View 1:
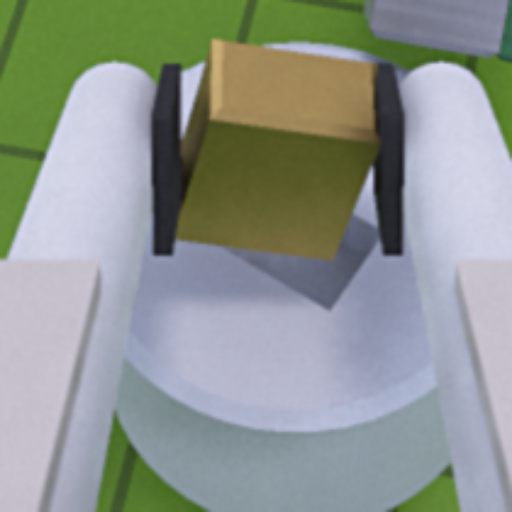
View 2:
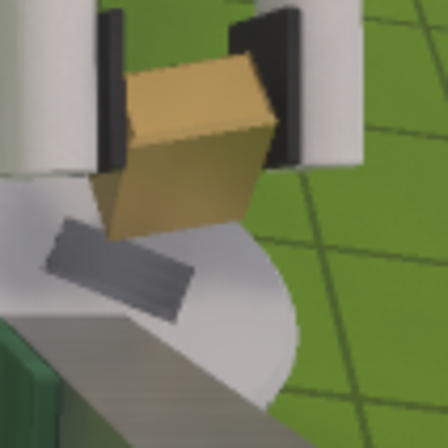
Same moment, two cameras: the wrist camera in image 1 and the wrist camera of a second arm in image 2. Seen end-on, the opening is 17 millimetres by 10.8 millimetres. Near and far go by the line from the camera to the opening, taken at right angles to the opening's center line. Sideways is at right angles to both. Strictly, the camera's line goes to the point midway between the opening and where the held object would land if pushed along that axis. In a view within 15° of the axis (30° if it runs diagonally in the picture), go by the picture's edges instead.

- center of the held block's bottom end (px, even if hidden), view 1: [251, 215]
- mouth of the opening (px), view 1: [288, 231]
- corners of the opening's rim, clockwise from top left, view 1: [249, 154], [385, 231], [329, 311], [192, 230]
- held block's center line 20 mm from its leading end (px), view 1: [297, 87]
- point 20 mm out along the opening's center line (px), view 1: [286, 133]
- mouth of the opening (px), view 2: [118, 268]
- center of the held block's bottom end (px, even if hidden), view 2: [163, 201]
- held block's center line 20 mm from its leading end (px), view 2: [191, 96]
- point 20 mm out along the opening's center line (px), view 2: [174, 148]
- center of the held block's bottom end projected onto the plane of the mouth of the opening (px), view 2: [139, 251]
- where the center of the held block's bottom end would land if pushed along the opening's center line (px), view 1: [253, 255]
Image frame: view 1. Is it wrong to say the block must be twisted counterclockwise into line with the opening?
Yes
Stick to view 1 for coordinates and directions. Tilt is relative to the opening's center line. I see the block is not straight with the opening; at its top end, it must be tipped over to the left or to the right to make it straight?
It must be tipped to the left.
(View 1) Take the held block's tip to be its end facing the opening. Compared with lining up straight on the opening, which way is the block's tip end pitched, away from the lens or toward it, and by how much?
Toward the lens, 8°
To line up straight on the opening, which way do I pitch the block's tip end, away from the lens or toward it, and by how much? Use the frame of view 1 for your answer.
Away from the lens, 8°
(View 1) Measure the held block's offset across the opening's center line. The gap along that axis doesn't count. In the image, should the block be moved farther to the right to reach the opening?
Yes
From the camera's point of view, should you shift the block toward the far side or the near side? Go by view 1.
The far side
